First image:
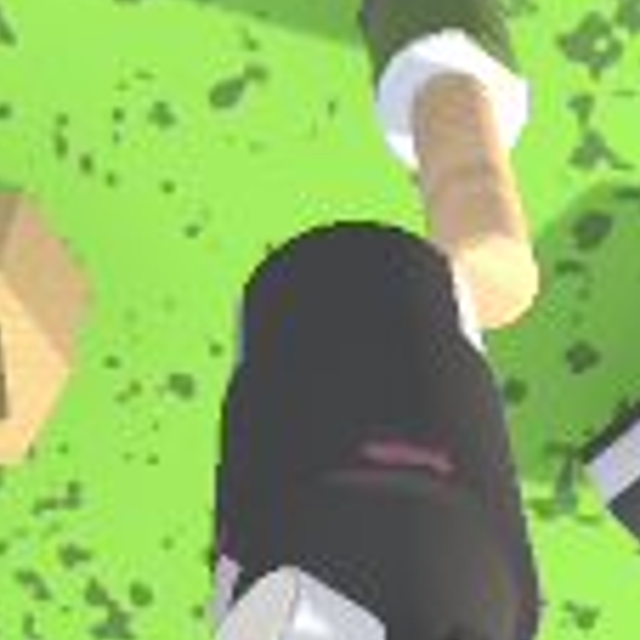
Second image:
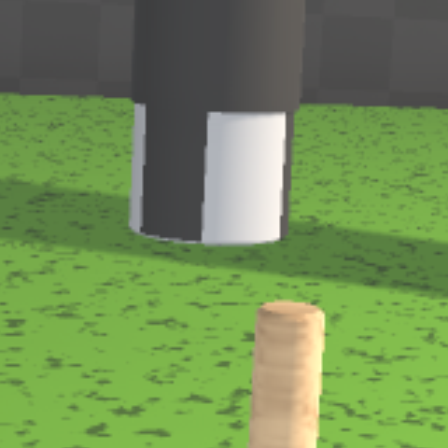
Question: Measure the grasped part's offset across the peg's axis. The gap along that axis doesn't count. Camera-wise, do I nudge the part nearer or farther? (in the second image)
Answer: farther

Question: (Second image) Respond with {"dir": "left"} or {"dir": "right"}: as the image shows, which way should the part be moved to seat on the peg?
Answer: {"dir": "right"}

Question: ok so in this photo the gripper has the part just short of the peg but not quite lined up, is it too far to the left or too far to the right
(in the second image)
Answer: too far to the left

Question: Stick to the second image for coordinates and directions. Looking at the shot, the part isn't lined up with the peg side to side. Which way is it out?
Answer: Left
